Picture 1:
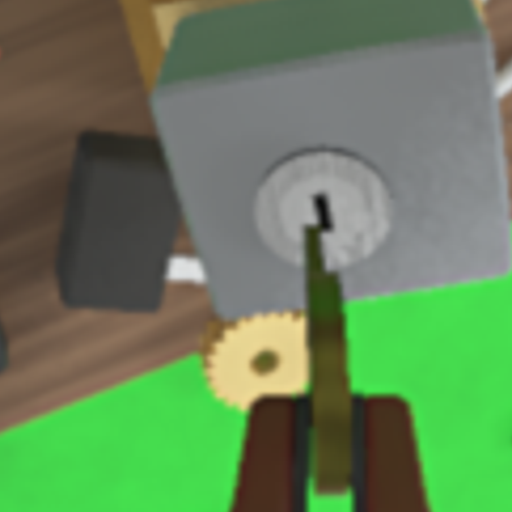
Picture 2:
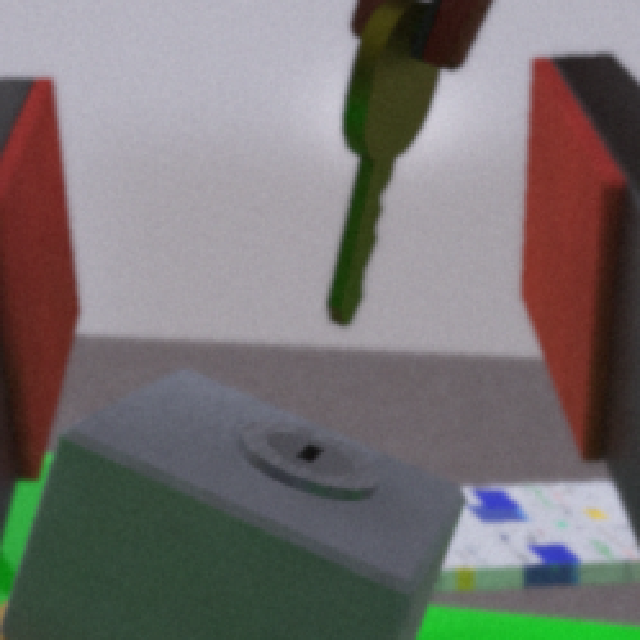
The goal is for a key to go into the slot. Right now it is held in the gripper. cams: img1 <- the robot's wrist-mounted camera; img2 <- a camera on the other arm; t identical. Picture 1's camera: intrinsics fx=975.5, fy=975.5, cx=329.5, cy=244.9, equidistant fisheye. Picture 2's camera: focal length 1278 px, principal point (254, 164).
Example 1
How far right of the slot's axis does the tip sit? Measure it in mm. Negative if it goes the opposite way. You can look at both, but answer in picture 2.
-2

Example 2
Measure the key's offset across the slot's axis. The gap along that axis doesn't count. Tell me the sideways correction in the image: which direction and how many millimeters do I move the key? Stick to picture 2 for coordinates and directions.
Right, 2 mm

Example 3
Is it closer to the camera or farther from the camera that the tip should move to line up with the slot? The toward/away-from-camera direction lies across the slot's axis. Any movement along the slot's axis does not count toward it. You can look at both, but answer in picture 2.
farther

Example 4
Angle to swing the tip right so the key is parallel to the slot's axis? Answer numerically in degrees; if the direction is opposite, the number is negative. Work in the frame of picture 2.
-5

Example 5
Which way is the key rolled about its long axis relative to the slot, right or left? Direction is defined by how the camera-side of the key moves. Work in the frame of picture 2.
left

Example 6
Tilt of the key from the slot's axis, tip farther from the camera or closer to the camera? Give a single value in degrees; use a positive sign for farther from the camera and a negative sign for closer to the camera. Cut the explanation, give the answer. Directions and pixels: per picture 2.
7

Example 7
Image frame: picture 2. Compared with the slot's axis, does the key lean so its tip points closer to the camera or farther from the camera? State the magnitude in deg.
7° farther
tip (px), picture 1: (310, 238)
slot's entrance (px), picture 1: (323, 212)
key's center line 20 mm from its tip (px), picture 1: (319, 319)
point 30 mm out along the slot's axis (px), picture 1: (326, 345)
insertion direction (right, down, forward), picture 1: [-0.02, -0.56, 0.83]
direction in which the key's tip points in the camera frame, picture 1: [-0.06, -0.43, 0.90]
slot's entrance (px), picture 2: (310, 453)
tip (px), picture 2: (340, 323)
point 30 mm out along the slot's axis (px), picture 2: (380, 247)
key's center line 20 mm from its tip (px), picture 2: (374, 173)
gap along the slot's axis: 21 mm
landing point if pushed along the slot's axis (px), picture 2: (289, 471)
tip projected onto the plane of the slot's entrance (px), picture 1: (310, 156)

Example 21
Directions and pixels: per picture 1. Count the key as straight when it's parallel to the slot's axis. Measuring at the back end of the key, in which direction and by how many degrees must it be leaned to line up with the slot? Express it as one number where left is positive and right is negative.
+3°

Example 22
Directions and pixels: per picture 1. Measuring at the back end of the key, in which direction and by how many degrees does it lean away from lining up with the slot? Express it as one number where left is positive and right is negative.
-3°
